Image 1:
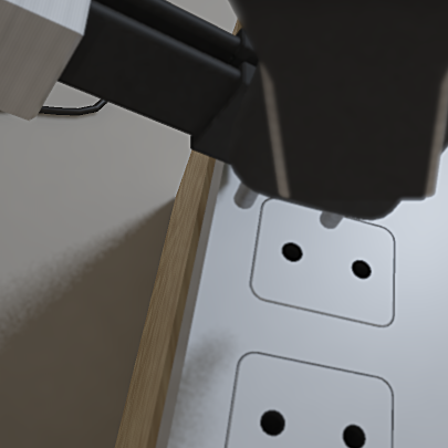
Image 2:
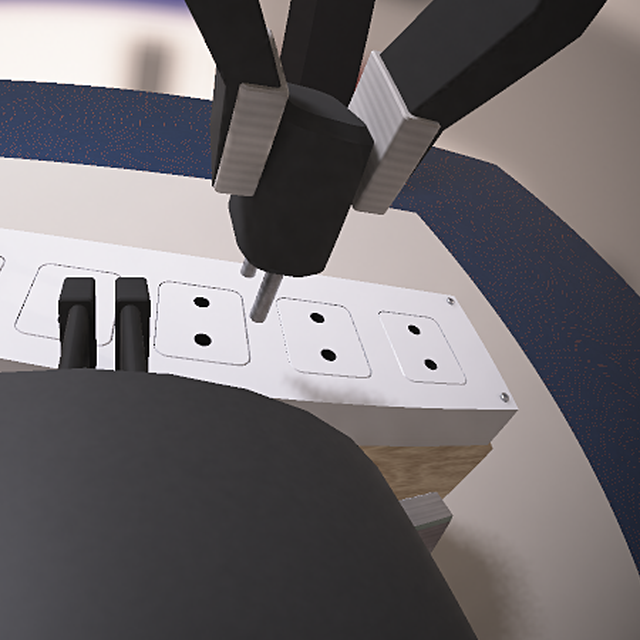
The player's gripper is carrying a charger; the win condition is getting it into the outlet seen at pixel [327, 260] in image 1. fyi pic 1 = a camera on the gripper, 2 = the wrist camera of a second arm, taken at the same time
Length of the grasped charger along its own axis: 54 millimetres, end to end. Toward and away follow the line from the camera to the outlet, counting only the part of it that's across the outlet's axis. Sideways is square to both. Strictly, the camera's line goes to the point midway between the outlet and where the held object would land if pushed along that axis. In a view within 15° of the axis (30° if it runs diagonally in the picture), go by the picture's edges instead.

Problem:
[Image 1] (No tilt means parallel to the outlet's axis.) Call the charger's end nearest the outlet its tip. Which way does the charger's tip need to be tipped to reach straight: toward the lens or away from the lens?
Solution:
Toward the lens, by 2°.

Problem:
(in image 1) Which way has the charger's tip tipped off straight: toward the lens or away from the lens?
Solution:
Away from the lens, by 2°.

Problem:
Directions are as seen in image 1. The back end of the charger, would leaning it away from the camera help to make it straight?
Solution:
Yes

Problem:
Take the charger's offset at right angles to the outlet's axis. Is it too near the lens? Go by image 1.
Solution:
Yes

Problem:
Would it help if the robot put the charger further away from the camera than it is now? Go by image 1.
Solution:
Yes

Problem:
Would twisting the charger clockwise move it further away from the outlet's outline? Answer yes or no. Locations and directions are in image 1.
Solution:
No

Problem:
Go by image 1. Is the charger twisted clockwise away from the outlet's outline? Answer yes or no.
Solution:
No

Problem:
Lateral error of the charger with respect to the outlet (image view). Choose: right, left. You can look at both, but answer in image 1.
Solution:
Left
